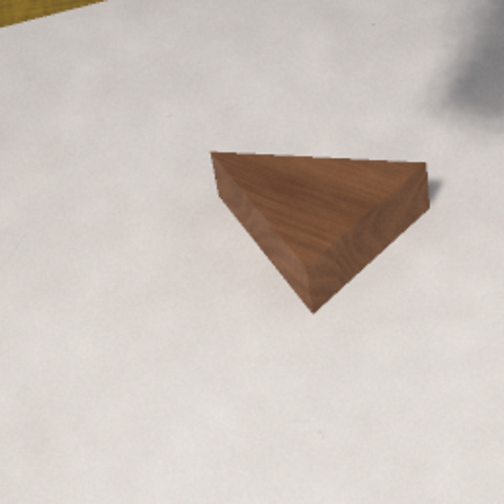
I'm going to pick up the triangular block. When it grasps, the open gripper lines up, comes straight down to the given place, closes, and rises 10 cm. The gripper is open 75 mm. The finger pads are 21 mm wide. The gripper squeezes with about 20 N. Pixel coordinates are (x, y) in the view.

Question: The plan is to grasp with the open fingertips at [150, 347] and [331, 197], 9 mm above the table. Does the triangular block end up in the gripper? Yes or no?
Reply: No
